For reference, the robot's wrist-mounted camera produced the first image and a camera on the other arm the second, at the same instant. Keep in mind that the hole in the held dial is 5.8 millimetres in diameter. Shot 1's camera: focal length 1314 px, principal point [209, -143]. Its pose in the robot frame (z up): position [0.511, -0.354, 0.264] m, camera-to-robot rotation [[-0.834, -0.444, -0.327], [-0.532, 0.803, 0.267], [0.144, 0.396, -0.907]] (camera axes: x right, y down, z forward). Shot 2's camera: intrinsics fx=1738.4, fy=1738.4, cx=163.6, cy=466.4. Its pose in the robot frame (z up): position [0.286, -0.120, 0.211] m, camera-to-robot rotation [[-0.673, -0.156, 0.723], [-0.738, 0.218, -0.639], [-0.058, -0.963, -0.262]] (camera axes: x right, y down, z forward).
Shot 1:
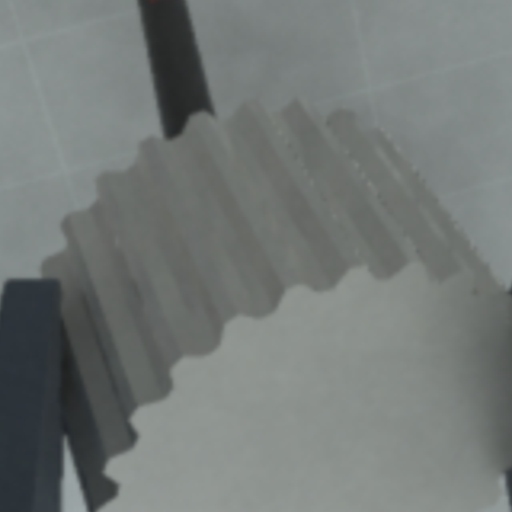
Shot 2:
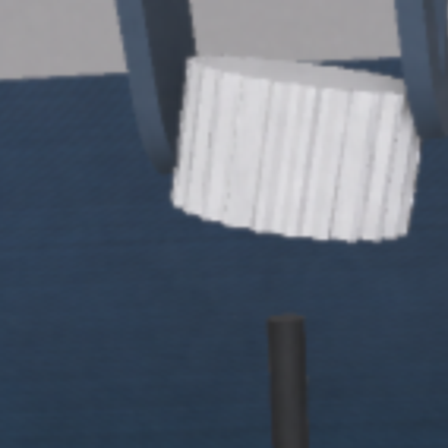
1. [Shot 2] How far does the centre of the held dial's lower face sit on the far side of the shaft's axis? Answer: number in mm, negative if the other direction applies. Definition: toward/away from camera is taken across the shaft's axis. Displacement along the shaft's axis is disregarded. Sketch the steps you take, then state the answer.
Shot 2: leading end at [289, 214], shaft at [285, 317]
Shot 1: leading end at [236, 272], shaft at [199, 170]
Let g be the gap along the axis, d the offset away from shot 2's camera, and s the offset to the right in shot 2
s ≈ 1.2 mm
In shot 2 it looks 14.7 mm out along the axis: 0.98 g + 0.18 d = 14.7
In shot 1 it looks 8.7 mm out along the axis: 0.61 g - 0.79 d - 0.02 s = 8.7
Solving: g = 14.9 mm, d = 0.5 mm
Answer: +0.5
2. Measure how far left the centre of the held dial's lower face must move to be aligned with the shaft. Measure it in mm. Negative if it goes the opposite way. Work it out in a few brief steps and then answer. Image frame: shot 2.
Leading end at [289, 214], shaft at [285, 317]
Gap along the axis ≈ 14.8 mm
Pushed straight on, it lands at [293, 317]
Its miss has a component of 8.2 px right
Scale that way ≈ 6.95 px/mm
Offset = 8.2 / 6.95 = 1.2 mm
Answer: +1.2
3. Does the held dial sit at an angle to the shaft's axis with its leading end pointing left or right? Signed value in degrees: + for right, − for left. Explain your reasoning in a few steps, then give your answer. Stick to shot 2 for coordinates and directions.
Leading end at [289, 214]
10 mm back along its center line: [299, 143]
If it were straight, that would be at [286, 142]
The difference has a component of 12.5 px right
At about 7.14 px/mm, that's 12.5 / 7.14 = 1.8 mm
Its tail end leans asin(1.8 / 10) = 10° that way, so its leading end points left
Answer: -10
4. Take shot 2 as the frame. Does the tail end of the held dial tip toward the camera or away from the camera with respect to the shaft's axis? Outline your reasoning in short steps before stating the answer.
If it were straight, the held dial would be seen about 83° from end-on
It's seen about 80° from end-on
Its tail end leans 83 - 80 = 3° toward the camera, so its leading end points away from the camera
Answer: Toward
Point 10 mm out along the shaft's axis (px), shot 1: [215, 241]
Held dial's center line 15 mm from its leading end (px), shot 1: [306, 409]
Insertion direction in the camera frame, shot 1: [-0.14, -0.40, 0.91]
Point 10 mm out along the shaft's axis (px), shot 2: [282, 248]
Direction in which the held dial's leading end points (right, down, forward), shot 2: [-0.11, 0.94, 0.32]
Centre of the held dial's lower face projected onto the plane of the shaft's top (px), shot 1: [210, 162]
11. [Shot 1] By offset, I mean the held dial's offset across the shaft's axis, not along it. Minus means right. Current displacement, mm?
-1.2 mm
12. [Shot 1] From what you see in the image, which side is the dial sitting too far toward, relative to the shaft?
The right
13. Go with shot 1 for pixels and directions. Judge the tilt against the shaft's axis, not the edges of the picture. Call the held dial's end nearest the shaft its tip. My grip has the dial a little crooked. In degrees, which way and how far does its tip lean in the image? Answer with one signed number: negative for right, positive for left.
10°
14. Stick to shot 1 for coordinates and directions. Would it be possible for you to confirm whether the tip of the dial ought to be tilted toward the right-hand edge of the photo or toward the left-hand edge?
It ought to be tilted toward the right-hand edge.
